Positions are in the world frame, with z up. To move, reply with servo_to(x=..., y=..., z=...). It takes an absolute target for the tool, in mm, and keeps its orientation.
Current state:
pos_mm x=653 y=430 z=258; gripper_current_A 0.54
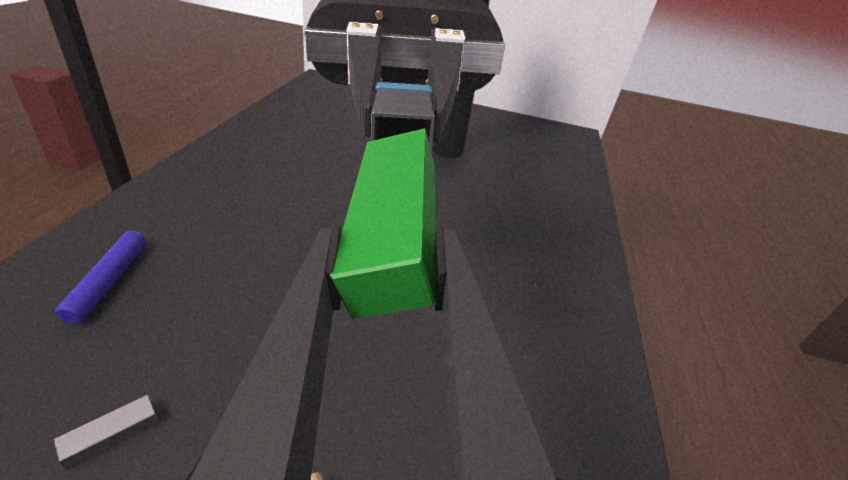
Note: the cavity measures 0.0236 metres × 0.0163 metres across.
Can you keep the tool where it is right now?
servo_to(x=653, y=430, z=258)
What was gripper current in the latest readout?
0.54 A
